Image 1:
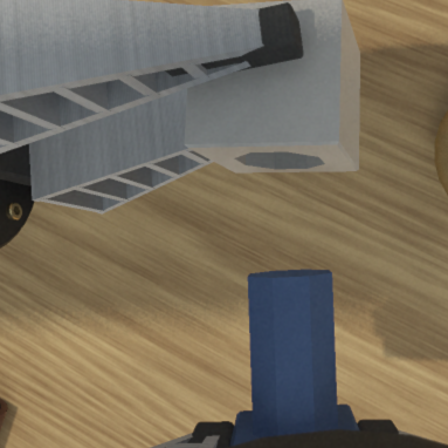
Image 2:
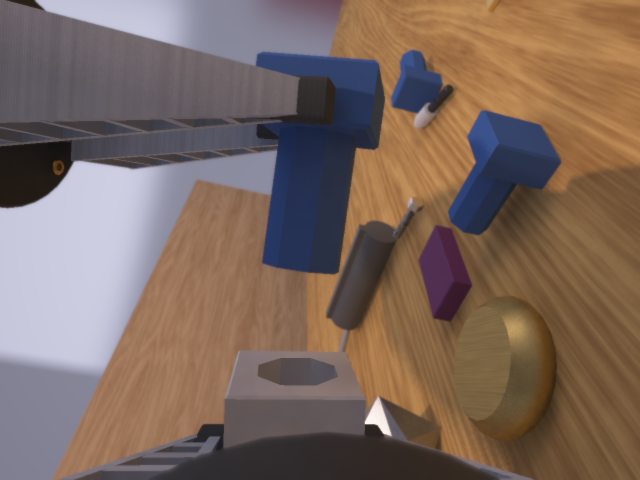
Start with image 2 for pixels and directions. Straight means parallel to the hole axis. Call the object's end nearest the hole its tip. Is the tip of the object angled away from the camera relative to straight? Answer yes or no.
no
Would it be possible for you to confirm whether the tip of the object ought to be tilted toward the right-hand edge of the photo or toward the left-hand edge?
It ought to be tilted toward the right-hand edge.
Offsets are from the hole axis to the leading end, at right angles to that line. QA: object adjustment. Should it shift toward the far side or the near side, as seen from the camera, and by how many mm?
Near side, 3.0 mm
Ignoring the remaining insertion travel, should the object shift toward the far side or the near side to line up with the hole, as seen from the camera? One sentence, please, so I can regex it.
It should shift toward the near side.
